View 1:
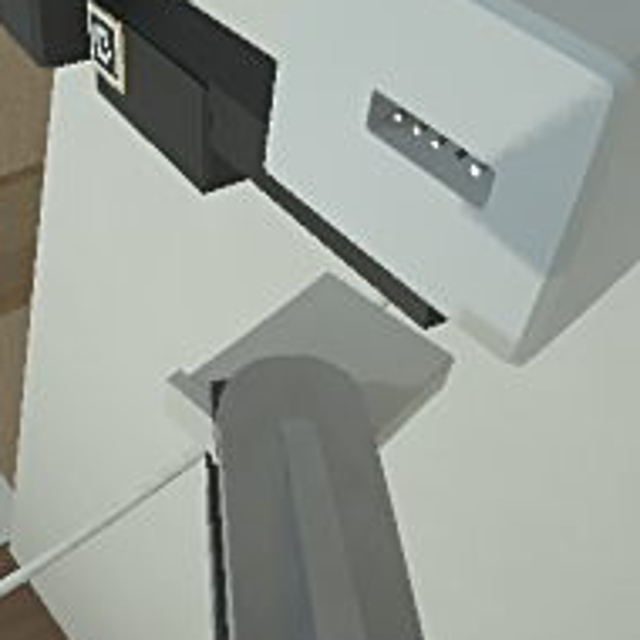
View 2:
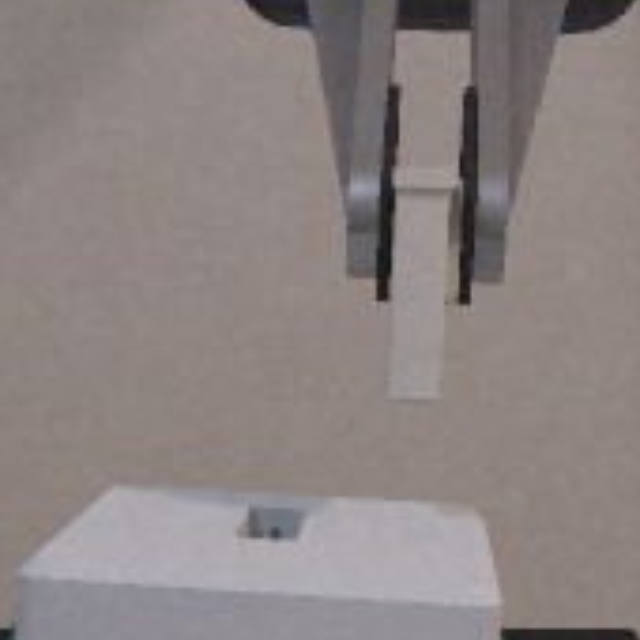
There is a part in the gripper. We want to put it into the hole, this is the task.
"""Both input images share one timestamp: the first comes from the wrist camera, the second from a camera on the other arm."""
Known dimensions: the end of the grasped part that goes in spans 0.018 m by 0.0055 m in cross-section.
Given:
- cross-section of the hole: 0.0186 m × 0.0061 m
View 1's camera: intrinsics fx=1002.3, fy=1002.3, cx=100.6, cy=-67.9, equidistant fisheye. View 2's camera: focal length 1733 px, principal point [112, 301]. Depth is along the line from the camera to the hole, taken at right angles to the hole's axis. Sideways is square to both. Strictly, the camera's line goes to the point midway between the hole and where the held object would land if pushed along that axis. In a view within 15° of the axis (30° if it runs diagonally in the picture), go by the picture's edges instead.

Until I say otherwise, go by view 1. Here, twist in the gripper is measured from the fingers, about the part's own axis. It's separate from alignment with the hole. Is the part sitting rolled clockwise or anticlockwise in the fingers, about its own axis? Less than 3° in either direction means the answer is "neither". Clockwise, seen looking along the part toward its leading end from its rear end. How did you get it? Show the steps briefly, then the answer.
Across its leading end, its midline runs from [324, 284] to [450, 371]
Square in the fingers, that would run from [324, 284] to [450, 371]
So it's rolled about 0°
Final answer: neither
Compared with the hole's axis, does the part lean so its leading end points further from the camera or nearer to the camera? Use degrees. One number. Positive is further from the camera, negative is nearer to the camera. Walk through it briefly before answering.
If it were straight, the part would be seen about 55° from end-on
It's seen about 53° from end-on
Its rear end leans 55 - 53 = 2° nearer to the camera, so its leading end points further from the camera
Final answer: 2
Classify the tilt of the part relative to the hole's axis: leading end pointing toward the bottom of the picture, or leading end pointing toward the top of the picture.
Up
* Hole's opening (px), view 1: [427, 149]
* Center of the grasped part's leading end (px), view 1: [386, 327]
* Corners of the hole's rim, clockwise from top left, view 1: [373, 87], [496, 171], [483, 213], [364, 128]
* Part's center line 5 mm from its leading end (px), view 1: [357, 352]
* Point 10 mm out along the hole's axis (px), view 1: [366, 184]
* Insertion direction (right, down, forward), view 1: [0.83, -0.25, 0.49]
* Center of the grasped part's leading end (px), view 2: [412, 402]
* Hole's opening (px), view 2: [272, 522]
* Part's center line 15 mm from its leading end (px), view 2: [418, 262]
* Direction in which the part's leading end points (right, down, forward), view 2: [-0.06, 1.00, -0.06]
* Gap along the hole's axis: 12.2 mm
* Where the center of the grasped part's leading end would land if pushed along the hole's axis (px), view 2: [408, 516]
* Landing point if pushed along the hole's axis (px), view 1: [457, 277]
